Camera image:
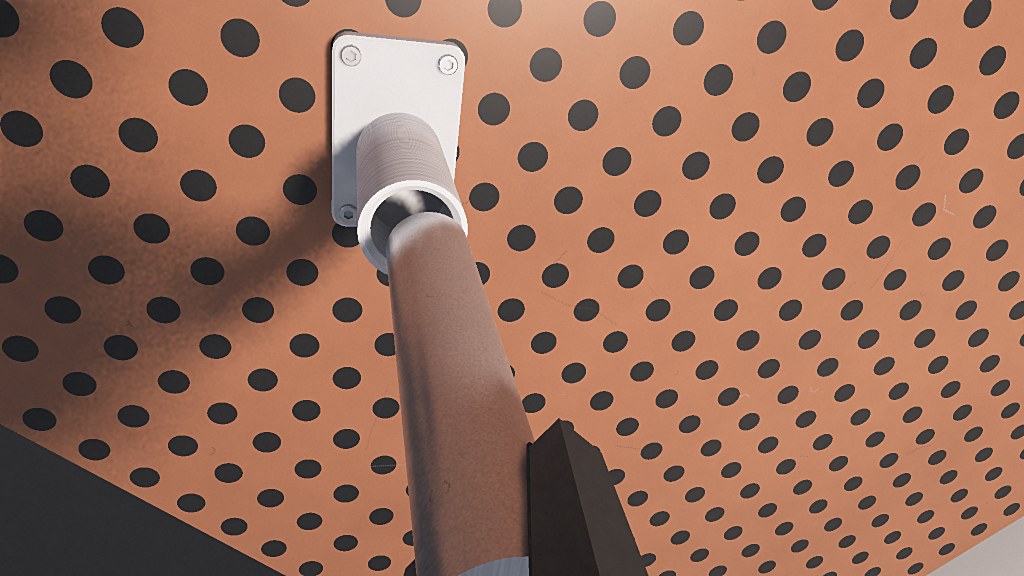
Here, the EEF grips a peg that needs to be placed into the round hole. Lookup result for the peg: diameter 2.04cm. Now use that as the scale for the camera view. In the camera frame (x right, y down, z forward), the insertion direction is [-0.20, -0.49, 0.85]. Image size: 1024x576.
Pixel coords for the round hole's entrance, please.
[413, 231]
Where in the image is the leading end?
[427, 250]
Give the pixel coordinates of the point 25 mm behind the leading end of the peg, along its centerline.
[438, 301]
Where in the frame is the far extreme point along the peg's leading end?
[434, 285]
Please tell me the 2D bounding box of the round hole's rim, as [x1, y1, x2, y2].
[370, 192, 455, 269]
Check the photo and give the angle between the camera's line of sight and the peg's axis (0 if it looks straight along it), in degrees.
27
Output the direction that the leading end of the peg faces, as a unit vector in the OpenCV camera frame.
[-0.20, -0.49, 0.85]
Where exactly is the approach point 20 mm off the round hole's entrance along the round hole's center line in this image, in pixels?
[420, 269]
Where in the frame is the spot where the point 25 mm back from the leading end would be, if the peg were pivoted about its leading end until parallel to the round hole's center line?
[438, 301]
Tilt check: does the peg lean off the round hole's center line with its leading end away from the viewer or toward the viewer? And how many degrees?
0°
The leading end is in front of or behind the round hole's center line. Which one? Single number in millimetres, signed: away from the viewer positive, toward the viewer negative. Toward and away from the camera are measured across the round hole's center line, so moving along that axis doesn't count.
3
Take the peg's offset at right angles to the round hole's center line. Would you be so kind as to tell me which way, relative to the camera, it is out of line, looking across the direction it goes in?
Away from the camera
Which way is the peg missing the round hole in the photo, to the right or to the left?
It's missing it to the right.
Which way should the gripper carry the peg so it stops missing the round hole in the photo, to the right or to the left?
It should carry it to the left.
